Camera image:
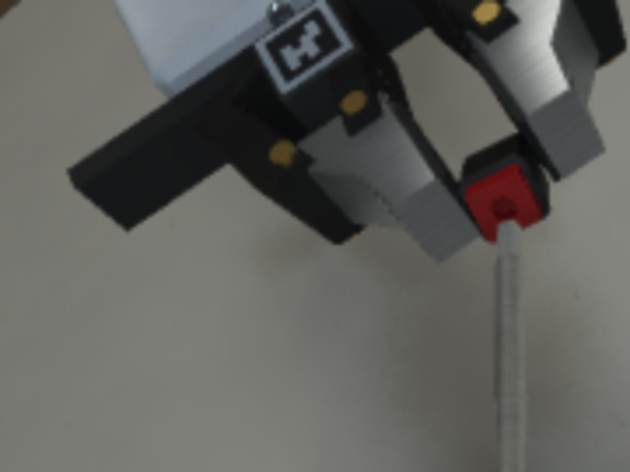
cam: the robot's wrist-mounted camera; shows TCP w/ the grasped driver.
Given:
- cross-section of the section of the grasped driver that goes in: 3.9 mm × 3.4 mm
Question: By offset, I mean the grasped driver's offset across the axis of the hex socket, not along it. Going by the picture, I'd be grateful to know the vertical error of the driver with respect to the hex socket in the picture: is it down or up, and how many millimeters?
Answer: Up, 1 mm
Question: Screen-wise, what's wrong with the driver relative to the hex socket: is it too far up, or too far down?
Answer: It's too far up on the screen.
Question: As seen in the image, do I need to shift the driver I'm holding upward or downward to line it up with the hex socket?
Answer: downward
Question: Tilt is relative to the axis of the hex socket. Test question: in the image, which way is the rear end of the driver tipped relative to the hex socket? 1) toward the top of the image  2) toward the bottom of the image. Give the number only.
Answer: 2
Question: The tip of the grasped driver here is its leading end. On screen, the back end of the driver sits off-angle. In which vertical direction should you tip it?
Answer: Up
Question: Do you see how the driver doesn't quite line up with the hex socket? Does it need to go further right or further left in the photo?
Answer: It needs to go further left.
